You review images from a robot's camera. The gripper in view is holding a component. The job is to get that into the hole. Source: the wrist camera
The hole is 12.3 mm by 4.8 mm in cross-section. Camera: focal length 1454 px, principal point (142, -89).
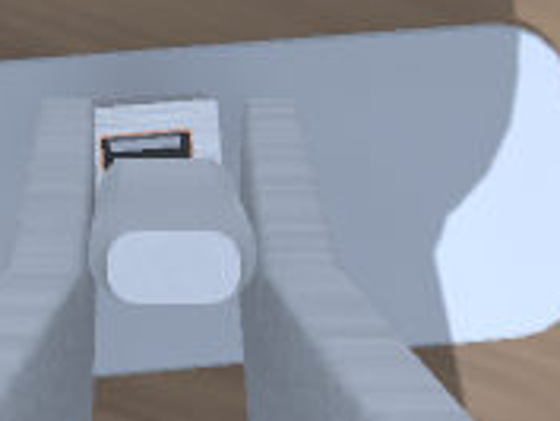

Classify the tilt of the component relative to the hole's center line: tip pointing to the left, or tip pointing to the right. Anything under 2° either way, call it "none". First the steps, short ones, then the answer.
Tip at (164, 177)
30 mm back along its center line: (169, 224)
If it were straight, that would be at (190, 215)
The difference has a component of 21.4 px to the left
At about 10.29 px/mm, that's 21.4 / 10.29 = 2.1 mm
Its tail end leans asin(2.1 / 30) = 4° that way, so its tip points to the right
Answer: right
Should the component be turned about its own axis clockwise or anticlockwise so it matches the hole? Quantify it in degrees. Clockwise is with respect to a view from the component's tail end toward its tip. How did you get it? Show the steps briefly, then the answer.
Across its tip, its midline runs from (113, 177) to (215, 177)
Matched to the hole, that would run from (113, 181) to (215, 173)
So it's rolled about 4° clockwise
Answer: anticlockwise, 4°
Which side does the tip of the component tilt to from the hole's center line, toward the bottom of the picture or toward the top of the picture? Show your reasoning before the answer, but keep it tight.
Tip at (164, 177)
30 mm back along its center line: (169, 224)
If it were straight, that would be at (190, 215)
The difference has a component of 9.2 px toward the bottom of the picture
At about 10.45 px/mm, that's 9.2 / 10.45 = 0.9 mm
Its tail end leans asin(0.9 / 30) = 2° that way, so its tip points toward the top of the picture
Answer: up
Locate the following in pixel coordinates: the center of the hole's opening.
(146, 151)
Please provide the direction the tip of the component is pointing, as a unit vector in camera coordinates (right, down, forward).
[0.00, 0.03, 1.00]
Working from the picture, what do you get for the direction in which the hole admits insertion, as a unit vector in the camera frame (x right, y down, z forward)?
[-0.07, 0.06, 1.00]
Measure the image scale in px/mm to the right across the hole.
7.2
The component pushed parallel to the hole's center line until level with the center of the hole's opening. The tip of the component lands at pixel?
(146, 151)
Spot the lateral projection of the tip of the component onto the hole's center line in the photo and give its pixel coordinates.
(165, 177)
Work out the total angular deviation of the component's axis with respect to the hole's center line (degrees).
4°
